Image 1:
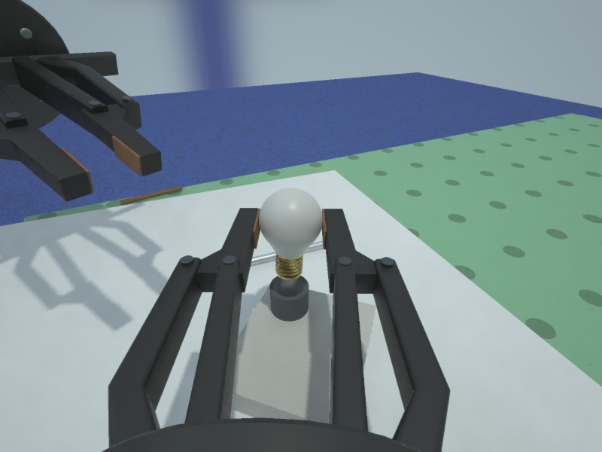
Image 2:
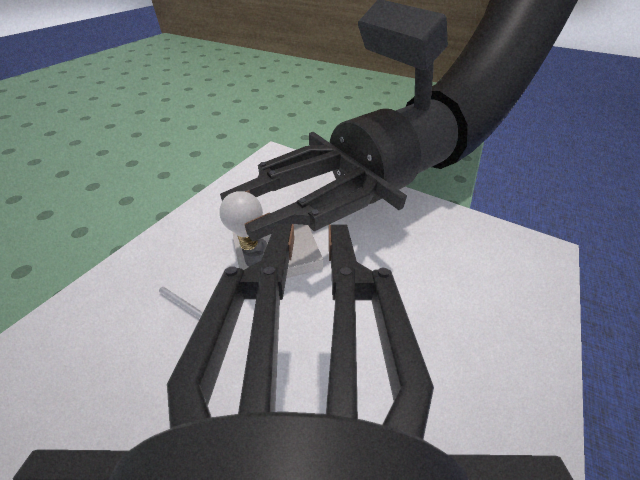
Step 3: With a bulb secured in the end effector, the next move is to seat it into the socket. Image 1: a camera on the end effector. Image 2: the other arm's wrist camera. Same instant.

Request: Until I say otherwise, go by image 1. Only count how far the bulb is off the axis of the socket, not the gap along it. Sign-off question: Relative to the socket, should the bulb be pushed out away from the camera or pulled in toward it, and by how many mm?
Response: In toward the camera, 3.9 mm

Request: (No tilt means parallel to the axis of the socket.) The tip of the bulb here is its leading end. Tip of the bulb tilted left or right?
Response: Left

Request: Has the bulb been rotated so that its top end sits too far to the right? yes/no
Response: yes
